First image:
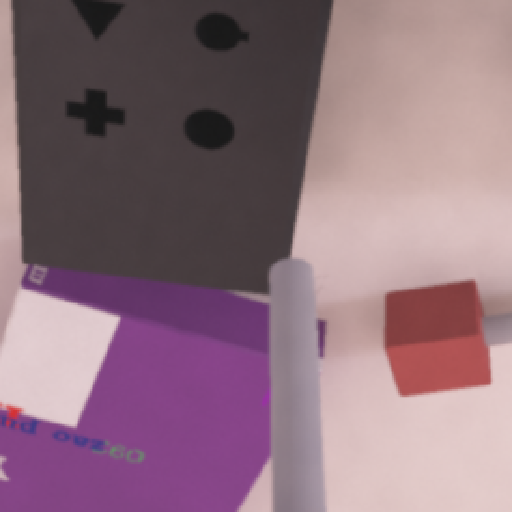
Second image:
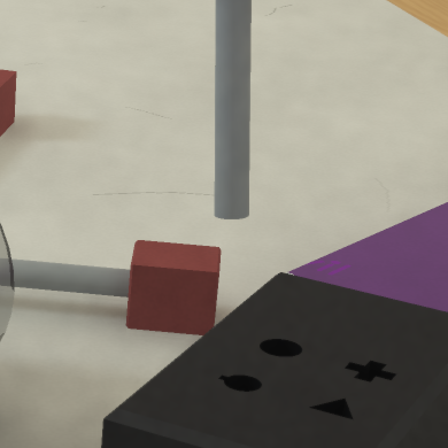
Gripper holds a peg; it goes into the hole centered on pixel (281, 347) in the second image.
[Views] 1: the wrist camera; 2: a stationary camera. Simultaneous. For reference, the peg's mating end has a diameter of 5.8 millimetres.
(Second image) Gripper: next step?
Swing the peg's back end 5° right and 5° to the near side, pivoting on its tip. Move the peg 10.5 mm right and 12.0 mm to the near side. Then slide it straight in.
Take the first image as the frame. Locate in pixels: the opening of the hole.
[209, 129]
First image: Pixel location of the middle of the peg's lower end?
[291, 272]
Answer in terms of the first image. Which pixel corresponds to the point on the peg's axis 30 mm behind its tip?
[298, 482]
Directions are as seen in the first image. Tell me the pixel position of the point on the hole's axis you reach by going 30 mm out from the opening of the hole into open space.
[169, 284]
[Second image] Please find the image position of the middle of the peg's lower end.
[231, 215]
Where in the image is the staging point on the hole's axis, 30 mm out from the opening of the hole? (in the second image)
[301, 175]
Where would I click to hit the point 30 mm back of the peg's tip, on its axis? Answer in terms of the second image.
[233, 35]
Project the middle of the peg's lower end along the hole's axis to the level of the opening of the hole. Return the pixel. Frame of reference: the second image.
[221, 312]
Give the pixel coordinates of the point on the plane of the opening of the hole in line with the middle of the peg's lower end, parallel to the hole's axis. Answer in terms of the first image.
[302, 185]
